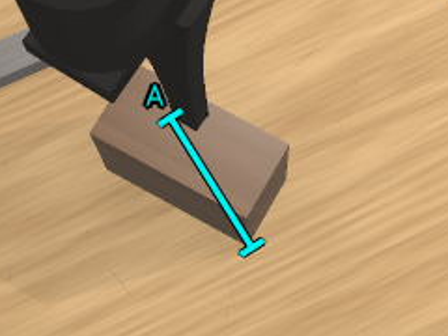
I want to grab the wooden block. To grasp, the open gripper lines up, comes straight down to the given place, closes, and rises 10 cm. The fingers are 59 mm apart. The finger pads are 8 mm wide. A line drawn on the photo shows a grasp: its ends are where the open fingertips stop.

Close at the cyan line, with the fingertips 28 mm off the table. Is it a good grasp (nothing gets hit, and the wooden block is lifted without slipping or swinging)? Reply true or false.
false
